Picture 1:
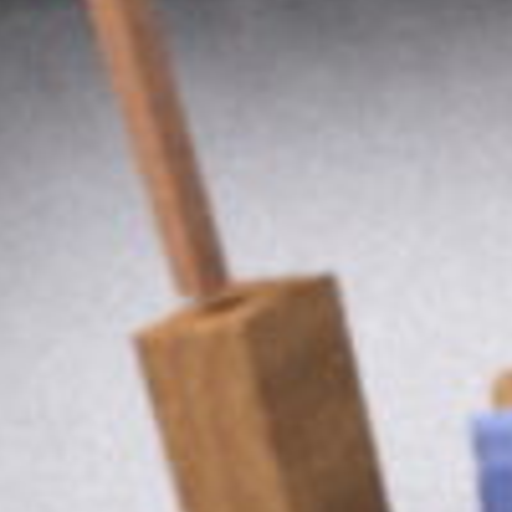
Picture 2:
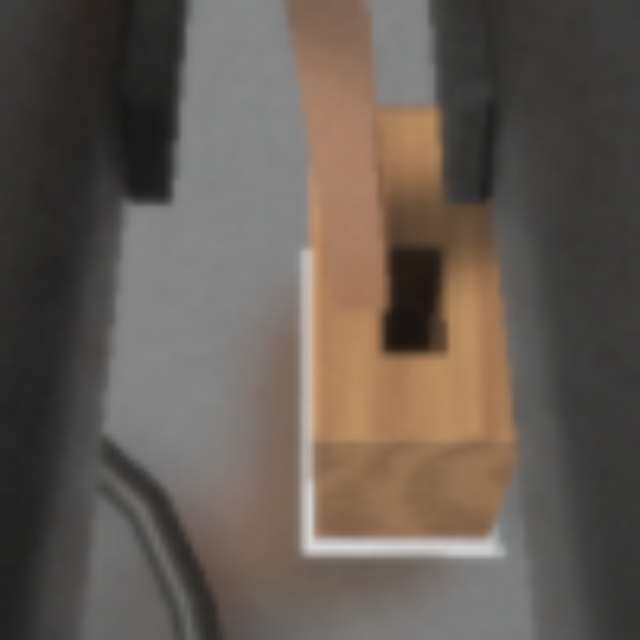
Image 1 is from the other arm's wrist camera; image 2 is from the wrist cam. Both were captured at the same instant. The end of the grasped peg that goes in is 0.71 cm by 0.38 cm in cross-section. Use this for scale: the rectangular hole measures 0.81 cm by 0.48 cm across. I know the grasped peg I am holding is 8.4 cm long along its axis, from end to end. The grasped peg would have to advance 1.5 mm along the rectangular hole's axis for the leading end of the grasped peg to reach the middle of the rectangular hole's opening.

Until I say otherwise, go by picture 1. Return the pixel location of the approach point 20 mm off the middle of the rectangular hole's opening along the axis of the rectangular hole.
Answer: [183, 143]
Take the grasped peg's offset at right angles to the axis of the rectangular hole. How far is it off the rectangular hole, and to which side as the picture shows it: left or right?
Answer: 1.9 mm to the left
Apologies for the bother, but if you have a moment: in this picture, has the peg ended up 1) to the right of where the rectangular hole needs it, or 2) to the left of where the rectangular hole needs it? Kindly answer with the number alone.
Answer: 2
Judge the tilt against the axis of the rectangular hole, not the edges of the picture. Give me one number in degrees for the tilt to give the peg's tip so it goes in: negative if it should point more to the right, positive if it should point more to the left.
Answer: +2°
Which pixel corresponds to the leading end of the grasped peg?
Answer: [205, 291]
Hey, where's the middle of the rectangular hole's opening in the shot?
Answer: [225, 306]
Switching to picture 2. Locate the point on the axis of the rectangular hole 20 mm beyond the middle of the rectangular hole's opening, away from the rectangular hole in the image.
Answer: [422, 217]
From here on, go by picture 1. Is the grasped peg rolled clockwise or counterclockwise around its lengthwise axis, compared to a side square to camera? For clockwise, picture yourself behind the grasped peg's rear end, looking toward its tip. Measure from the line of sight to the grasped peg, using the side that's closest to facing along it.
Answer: clockwise
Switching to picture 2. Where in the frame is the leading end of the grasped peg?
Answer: [361, 263]
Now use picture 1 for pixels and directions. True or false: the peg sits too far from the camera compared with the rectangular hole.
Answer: True
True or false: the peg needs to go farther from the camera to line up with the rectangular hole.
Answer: False
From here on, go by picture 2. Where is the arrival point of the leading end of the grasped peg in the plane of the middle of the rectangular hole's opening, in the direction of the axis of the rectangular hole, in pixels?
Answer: [361, 269]
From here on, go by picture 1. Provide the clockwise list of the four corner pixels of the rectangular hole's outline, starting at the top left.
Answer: [191, 316], [224, 298], [258, 296], [225, 313]
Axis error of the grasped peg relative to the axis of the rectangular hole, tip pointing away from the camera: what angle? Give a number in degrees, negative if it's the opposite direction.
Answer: -3
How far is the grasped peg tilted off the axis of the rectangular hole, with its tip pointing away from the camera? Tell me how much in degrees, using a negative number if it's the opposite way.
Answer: -3
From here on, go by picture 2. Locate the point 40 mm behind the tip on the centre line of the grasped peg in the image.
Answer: [335, 44]
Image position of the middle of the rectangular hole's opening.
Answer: [413, 301]
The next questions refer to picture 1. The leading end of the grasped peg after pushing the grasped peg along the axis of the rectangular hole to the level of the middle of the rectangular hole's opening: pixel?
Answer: [208, 303]
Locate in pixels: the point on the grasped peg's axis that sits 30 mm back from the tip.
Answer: [133, 45]
